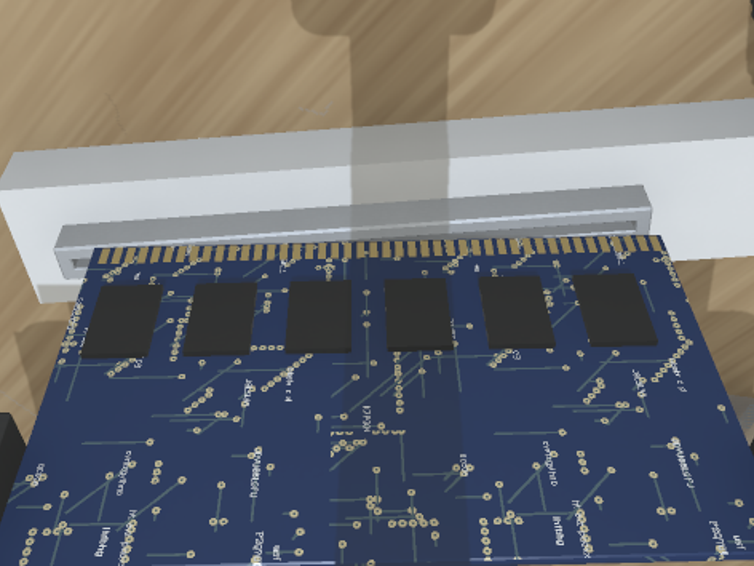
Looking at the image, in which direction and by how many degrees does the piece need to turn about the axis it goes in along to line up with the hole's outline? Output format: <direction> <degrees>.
counterclockwise 3.4
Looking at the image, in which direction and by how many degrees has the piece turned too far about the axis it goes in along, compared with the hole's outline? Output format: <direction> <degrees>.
clockwise 3.4
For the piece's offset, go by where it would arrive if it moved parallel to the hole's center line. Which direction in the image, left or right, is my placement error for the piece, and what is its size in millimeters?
Right, 4 mm
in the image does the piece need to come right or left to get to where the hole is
left
